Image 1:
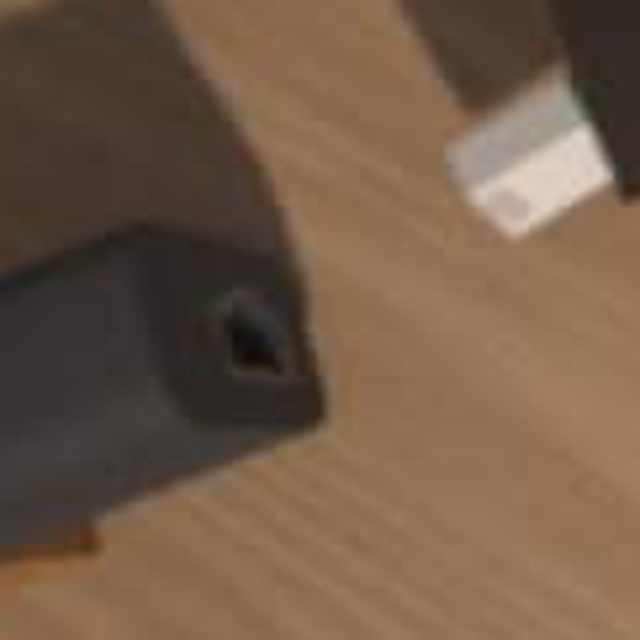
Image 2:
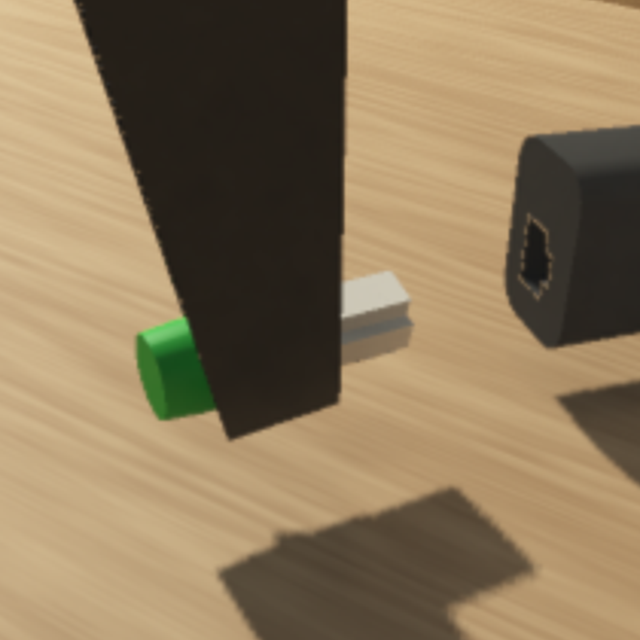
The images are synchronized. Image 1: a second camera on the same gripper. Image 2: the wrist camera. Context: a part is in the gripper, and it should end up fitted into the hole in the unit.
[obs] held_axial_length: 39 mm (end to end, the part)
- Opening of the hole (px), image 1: (254, 343)
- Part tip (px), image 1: (480, 195)
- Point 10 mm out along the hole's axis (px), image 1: (341, 309)
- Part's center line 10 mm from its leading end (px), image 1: (558, 148)
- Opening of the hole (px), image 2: (534, 257)
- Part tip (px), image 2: (395, 311)
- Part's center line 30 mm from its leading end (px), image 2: (213, 360)
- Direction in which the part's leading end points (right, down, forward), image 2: [0.85, -0.27, 0.45]
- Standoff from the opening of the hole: 27.4 mm
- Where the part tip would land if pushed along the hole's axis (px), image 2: (550, 287)
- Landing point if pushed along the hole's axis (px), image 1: (248, 287)
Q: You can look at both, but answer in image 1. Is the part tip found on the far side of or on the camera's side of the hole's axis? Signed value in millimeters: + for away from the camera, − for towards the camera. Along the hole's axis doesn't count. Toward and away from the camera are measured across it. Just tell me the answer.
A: 3.8
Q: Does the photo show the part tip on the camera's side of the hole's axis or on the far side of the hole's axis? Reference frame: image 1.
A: Far side
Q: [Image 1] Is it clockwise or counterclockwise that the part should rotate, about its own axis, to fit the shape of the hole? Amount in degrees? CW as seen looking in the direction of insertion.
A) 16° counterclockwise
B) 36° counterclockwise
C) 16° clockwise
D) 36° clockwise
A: A
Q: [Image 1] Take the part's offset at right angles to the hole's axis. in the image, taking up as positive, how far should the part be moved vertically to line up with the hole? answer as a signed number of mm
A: -6.0 mm
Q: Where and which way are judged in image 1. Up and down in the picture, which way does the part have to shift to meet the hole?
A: Down
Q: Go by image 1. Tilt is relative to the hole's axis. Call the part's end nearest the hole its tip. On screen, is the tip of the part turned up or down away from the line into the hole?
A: down
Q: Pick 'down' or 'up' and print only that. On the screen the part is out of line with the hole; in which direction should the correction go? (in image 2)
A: up
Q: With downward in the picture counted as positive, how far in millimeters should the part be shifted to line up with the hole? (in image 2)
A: -5.3 mm
